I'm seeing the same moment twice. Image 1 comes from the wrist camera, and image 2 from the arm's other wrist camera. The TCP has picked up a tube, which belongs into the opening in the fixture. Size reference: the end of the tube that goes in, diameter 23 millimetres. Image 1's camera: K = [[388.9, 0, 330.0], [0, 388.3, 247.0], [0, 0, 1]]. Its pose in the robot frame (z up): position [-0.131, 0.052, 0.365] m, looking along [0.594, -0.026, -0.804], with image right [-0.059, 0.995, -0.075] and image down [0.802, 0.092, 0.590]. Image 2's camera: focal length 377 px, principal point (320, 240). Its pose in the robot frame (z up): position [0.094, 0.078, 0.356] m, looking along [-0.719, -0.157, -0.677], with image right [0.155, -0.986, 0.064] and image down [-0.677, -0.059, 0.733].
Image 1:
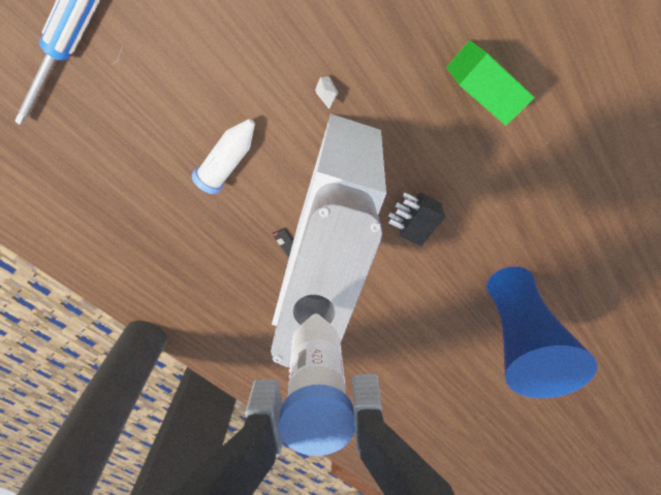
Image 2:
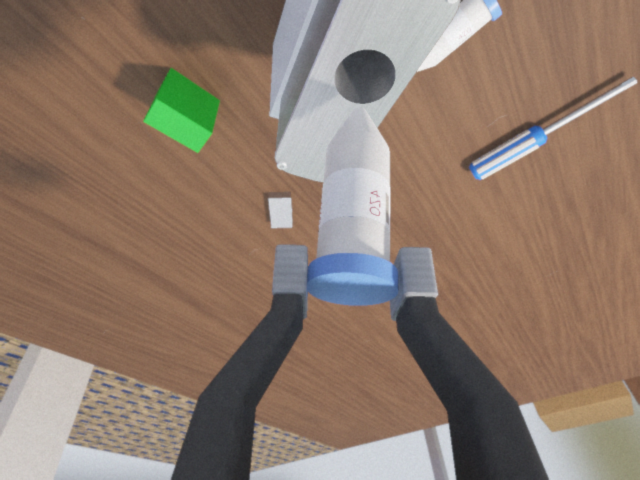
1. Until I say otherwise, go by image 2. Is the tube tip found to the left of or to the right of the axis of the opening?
Left

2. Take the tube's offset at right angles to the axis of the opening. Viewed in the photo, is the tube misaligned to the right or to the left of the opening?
Left

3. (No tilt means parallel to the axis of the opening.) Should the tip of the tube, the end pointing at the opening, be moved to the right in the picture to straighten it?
No

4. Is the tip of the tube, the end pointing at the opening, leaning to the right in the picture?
Yes

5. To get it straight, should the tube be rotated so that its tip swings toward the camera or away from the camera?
Away from the camera

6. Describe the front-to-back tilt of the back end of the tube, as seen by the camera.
Leaning away from the camera

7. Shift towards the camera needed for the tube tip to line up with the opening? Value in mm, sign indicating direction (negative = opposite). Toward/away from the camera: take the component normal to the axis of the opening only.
5.0

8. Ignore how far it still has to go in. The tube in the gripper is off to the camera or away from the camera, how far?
Away from the camera, 5.0 mm.
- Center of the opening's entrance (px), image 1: (314, 312)
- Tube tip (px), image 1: (315, 318)
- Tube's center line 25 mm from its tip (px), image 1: (316, 346)
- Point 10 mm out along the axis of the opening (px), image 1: (313, 322)
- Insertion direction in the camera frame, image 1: [0.02, -0.42, 0.91]
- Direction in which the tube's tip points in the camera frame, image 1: [-0.04, -0.35, 0.93]
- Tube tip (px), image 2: (359, 113)
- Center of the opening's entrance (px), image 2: (364, 78)
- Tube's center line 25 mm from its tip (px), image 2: (357, 163)
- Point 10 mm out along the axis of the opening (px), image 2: (366, 94)
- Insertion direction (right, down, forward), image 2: [0.01, -0.85, 0.53]
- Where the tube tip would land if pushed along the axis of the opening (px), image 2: (357, 90)
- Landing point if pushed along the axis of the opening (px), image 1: (316, 304)

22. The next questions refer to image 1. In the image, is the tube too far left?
No

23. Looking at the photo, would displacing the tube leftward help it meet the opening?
Yes

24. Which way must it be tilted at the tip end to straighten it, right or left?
right

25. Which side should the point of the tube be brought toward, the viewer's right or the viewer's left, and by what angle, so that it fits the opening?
The viewer's right, 3°
